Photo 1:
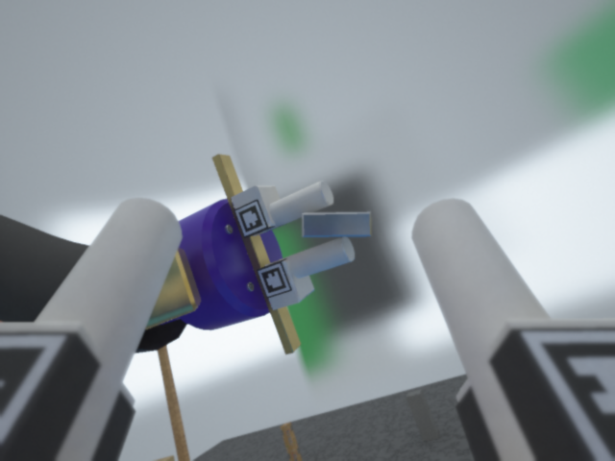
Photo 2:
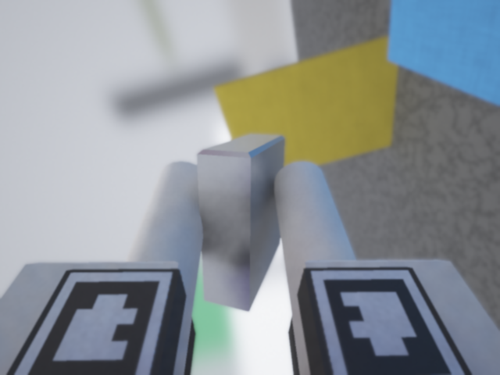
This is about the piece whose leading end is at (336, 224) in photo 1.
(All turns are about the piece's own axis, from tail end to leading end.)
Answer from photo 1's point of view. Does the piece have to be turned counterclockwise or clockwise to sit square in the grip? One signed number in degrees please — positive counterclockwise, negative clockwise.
+20
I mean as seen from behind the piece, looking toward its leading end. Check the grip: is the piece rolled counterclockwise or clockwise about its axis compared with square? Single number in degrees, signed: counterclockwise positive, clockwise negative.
+20
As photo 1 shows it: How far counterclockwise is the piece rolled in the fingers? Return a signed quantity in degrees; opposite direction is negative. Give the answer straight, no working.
-20
